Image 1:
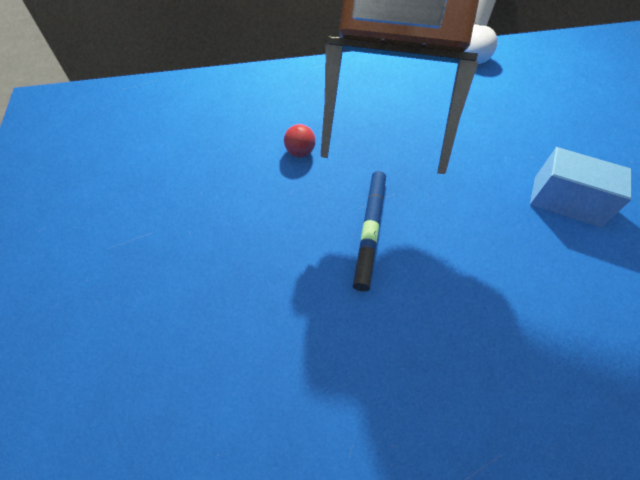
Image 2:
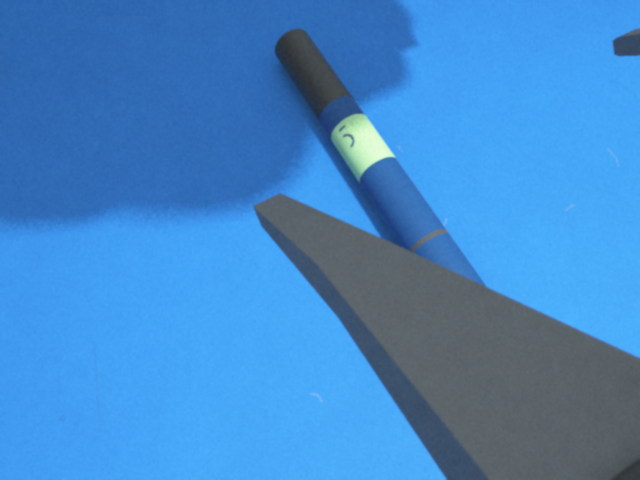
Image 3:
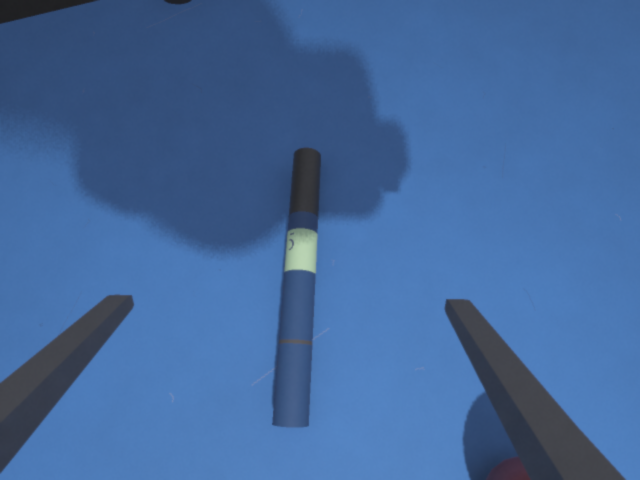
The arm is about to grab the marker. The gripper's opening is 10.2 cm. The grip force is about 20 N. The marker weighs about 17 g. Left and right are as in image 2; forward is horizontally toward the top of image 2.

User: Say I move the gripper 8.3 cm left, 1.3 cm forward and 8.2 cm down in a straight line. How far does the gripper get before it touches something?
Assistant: About 7.9 cm
